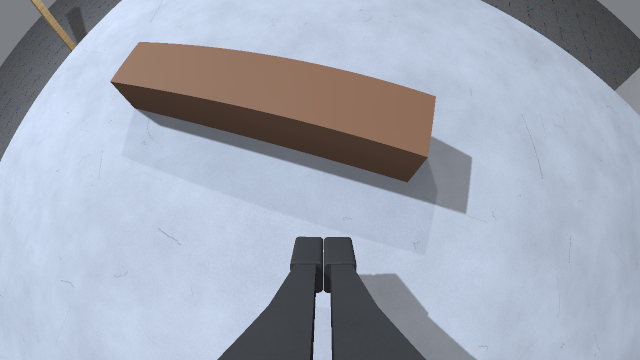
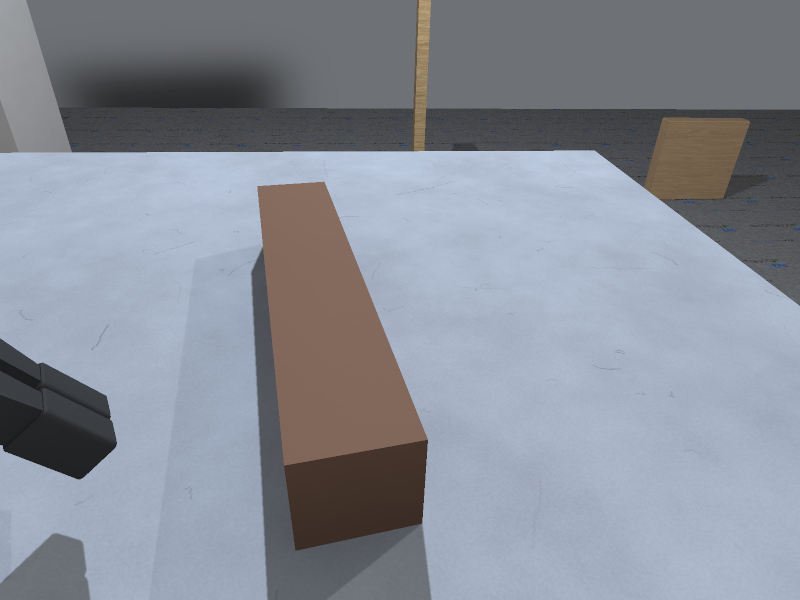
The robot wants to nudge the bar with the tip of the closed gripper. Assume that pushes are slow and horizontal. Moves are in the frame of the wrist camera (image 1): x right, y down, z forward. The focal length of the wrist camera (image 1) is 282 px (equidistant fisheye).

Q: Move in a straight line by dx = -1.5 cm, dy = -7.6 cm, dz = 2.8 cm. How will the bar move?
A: It slides, and turns counterclockwise by about 20° (seen from above).

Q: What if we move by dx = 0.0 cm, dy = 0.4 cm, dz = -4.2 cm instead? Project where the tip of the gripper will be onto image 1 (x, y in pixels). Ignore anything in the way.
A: [325, 307]

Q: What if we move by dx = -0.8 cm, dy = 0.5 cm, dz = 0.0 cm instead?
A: [301, 262]

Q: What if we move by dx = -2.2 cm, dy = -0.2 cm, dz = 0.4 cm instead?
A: [268, 242]

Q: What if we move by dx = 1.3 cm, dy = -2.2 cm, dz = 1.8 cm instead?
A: [352, 192]

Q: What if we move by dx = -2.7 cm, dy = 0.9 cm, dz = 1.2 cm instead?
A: [262, 262]
